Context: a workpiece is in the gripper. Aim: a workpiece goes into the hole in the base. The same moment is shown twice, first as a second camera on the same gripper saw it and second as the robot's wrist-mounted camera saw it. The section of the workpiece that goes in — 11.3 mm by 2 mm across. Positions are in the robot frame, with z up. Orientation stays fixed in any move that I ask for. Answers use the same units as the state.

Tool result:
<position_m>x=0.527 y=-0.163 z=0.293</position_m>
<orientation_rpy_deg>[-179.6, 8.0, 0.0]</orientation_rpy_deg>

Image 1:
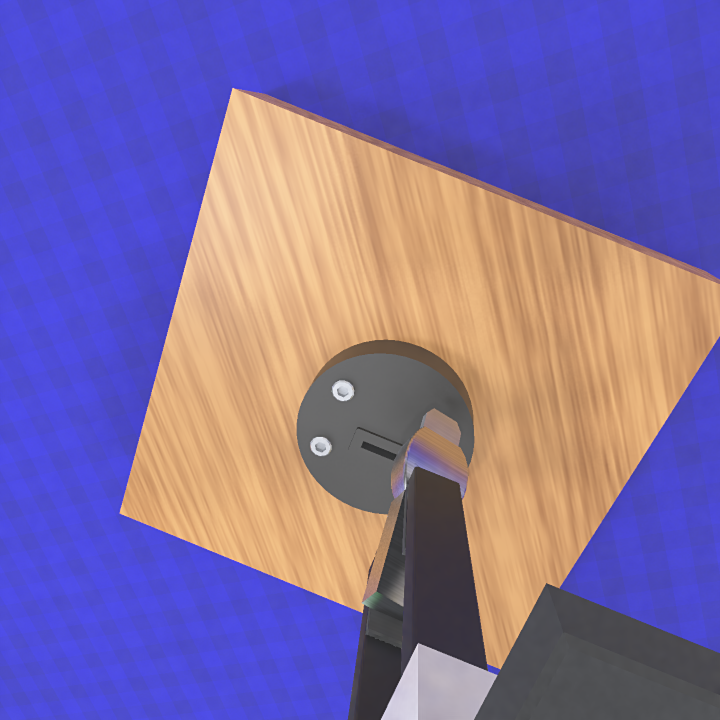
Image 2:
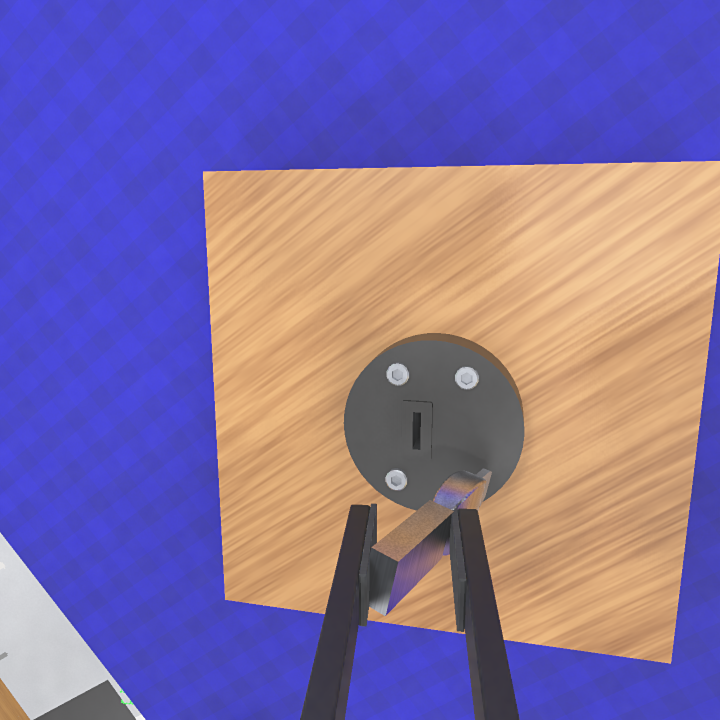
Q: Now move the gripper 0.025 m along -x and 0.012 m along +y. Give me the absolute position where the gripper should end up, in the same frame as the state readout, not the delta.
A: x=0.502 y=-0.151 z=0.293
